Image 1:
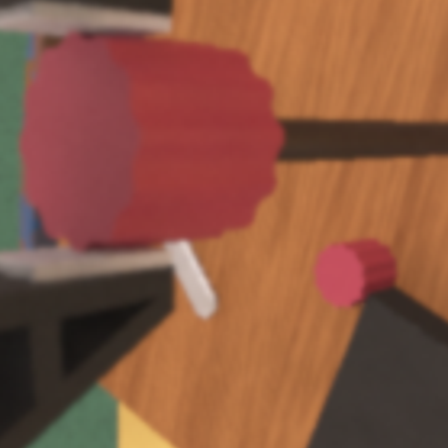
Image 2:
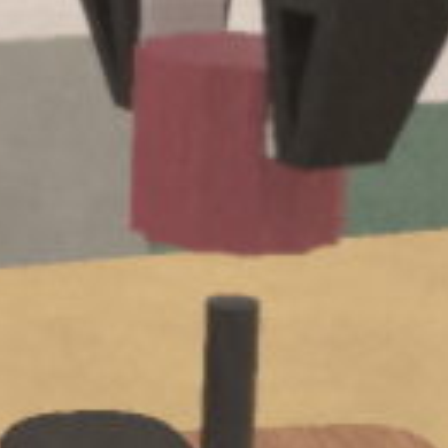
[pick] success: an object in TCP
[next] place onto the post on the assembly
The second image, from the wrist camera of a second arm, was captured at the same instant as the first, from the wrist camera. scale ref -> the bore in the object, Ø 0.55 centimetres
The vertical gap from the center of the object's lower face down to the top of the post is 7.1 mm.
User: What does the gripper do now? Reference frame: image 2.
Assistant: It's lined up and straight, so push it straight on.

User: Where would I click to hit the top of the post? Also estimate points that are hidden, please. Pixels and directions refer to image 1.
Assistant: (259, 140)

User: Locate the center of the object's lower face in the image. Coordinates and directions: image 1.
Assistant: (212, 140)

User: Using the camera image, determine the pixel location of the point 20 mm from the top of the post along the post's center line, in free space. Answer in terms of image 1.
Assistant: (113, 141)

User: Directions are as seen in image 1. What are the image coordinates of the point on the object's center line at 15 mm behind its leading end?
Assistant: (95, 141)

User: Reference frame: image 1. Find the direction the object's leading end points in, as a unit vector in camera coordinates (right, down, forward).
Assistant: [0.61, 0.03, 0.79]

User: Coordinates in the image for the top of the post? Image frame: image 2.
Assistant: (233, 301)

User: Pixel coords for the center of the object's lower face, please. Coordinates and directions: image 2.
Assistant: (236, 229)

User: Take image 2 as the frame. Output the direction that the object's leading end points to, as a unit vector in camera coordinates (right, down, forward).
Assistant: [-0.02, 0.98, 0.19]

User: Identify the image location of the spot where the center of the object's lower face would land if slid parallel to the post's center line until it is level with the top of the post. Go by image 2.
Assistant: (233, 301)

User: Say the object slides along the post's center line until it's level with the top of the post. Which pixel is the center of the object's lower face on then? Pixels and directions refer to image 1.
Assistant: (259, 140)

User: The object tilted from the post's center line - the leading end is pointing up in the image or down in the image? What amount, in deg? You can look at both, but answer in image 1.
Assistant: 0 degrees
